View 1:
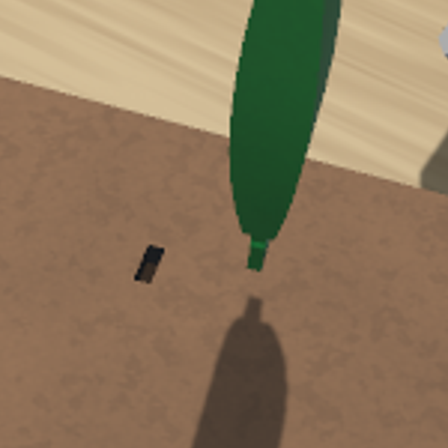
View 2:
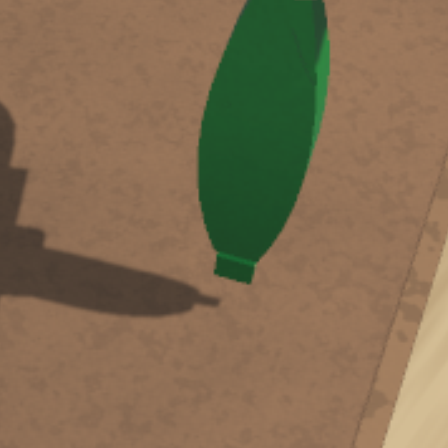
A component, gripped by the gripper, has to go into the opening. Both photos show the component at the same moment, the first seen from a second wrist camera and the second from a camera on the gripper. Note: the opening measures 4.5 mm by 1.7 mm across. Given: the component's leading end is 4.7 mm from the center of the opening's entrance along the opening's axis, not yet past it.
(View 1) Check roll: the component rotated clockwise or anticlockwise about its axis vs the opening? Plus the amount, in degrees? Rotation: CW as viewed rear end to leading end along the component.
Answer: 3 deg anticlockwise

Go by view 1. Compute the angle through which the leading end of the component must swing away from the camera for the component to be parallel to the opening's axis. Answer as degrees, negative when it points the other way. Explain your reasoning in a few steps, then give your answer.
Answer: If it were straight, the component would be seen about 40° from end-on
It's seen about 42° from end-on
Its rear end leans 42 - 40 = 2° further from the camera, so its leading end points nearer to the camera
So: 2

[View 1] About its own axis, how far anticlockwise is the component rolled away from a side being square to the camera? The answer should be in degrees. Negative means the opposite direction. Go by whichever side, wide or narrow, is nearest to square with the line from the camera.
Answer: -6

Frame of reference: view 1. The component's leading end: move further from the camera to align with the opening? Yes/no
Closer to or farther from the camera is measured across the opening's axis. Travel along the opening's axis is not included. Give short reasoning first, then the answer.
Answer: View 1: leading end at [258, 254], opening at [149, 264]
View 2: leading end at [233, 275], opening at [251, 238]
Let g be the gap along the axis, d the offset away from view 1's camera, and s the offset to the right in view 1
s ≈ 9.9 mm
In view 1 it looks 1.5 mm out along the axis: 0.63 g + 0.77 d - 0.04 s = 1.5
In view 2 it looks -1.4 mm across the axis (right is positive): 1.0 d + 0.01 s = -1.4
Solving: g = 4.8 mm, d = -1.5 mm
So: Yes

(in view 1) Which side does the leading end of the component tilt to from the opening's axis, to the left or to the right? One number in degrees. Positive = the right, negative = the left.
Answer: 0
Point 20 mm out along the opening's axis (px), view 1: [159, 115]
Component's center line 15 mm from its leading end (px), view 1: [275, 136]
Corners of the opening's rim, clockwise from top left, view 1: [148, 244], [165, 249], [150, 284], [133, 279]
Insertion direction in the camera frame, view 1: [-0.09, 0.65, 0.76]
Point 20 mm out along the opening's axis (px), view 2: [267, 112]
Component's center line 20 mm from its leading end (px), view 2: [258, 146]
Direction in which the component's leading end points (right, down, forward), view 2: [-0.13, 0.64, 0.76]
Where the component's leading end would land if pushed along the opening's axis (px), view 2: [230, 302]
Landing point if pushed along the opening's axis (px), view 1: [254, 287]
